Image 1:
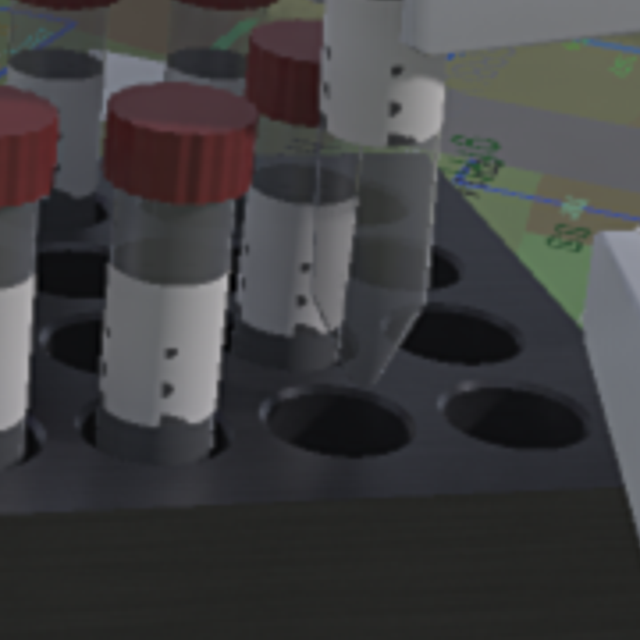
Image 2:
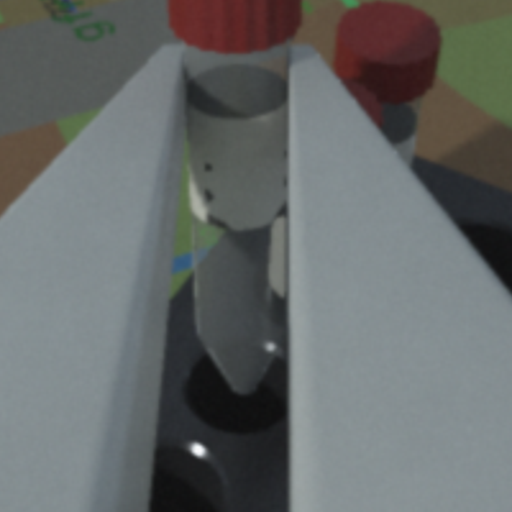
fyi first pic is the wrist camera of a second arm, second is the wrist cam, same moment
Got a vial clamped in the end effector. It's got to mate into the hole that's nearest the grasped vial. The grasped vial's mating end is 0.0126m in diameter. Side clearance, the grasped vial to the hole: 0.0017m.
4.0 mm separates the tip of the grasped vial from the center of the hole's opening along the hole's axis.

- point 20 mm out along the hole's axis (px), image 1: [358, 255]
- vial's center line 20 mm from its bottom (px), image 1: [373, 224]
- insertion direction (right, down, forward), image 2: [-0.06, 0.77, 0.64]
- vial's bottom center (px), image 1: [362, 379]
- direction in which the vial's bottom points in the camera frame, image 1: [0.01, 0.84, 0.54]
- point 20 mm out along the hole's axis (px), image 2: [247, 291]

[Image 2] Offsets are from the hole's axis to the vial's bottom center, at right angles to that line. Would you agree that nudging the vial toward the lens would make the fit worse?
Yes

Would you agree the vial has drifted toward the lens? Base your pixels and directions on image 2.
Yes

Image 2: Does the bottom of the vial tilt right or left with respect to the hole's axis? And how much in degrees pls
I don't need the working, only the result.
3° right

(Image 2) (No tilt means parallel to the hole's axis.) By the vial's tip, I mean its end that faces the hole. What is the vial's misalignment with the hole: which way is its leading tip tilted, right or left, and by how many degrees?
Right, 3 degrees
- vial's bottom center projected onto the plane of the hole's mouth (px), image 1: [358, 411]
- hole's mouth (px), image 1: [338, 420]
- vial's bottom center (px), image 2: [244, 386]

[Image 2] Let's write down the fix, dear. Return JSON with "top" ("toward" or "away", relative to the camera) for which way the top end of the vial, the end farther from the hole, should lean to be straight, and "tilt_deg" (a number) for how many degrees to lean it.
{"top": "toward", "tilt_deg": 8}
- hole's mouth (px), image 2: [241, 384]
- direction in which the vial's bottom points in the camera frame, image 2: [0.00, 0.85, 0.53]
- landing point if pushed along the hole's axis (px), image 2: [243, 404]
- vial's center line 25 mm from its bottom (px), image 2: [240, 247]
